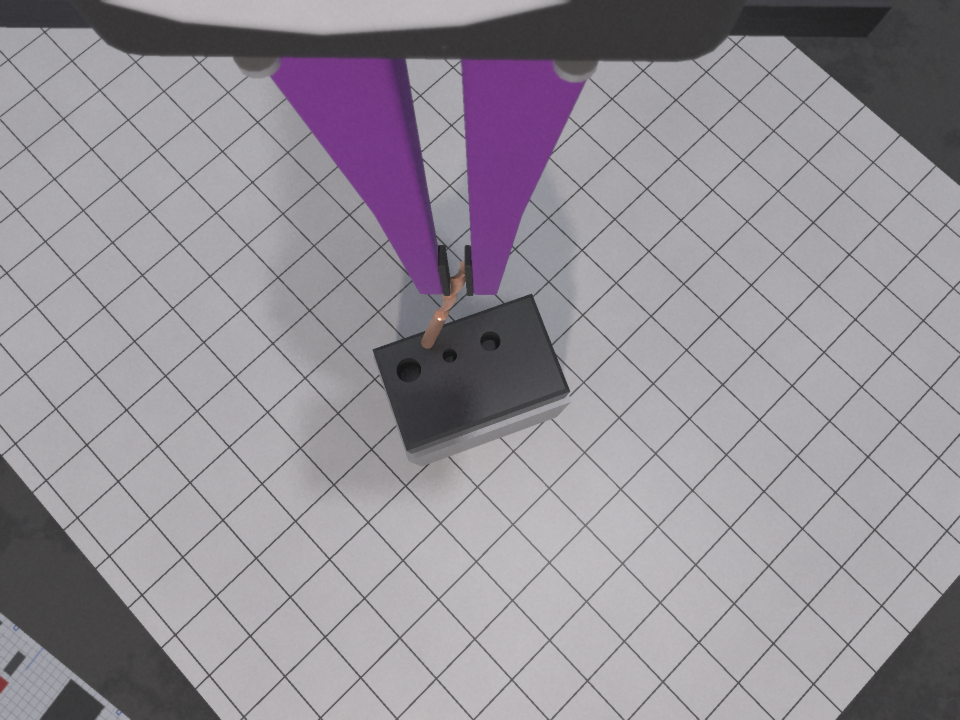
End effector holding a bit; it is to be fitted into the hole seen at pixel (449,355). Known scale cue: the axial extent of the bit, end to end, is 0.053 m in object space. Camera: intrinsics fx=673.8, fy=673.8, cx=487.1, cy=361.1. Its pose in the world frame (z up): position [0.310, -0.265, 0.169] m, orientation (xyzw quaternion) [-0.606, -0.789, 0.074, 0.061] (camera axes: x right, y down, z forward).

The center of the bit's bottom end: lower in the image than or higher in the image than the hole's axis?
higher
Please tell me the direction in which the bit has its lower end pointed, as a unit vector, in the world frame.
[0.24, -0.21, -0.95]
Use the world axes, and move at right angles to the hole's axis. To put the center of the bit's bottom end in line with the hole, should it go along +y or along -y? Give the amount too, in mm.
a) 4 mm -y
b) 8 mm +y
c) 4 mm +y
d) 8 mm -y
b
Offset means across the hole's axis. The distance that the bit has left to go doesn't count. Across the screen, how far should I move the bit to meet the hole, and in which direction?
8 mm to the right
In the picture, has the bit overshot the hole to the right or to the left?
It has overshot to the left.
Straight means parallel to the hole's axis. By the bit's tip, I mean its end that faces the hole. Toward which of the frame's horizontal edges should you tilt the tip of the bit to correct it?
Toward the top edge
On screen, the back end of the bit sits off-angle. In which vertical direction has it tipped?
Up
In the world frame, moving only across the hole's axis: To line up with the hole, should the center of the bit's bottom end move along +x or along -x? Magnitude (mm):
2 mm +x
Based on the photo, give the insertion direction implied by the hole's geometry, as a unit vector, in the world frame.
[0.00, 0.00, -1.00]
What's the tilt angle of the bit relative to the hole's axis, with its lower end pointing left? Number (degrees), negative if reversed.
+15
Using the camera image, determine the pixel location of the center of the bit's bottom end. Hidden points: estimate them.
[427, 343]
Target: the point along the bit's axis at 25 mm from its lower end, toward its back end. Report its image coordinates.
[442, 312]
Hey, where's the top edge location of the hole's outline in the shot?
[449, 348]
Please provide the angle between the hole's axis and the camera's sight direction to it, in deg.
12
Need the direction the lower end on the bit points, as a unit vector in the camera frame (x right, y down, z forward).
[-0.27, 0.35, 0.90]
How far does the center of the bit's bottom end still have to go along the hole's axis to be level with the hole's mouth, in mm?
Can't tell exactly from nearly end-on: about 0 to 15 mm. A side view would settle it.
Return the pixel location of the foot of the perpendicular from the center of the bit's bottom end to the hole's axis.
[449, 354]
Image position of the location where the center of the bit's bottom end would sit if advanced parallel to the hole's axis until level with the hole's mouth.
[427, 344]
